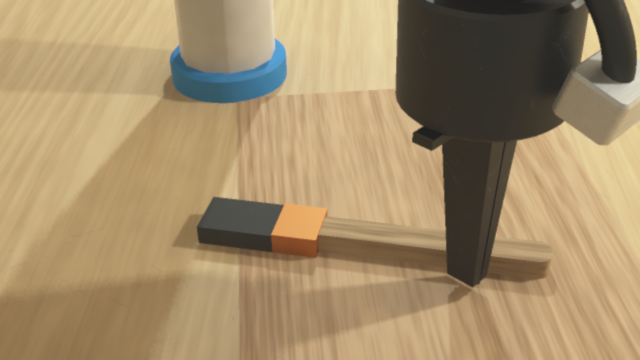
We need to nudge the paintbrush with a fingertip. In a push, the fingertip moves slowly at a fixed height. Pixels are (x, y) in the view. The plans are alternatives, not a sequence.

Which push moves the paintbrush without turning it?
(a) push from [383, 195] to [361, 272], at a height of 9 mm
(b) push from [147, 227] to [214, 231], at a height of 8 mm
(b)
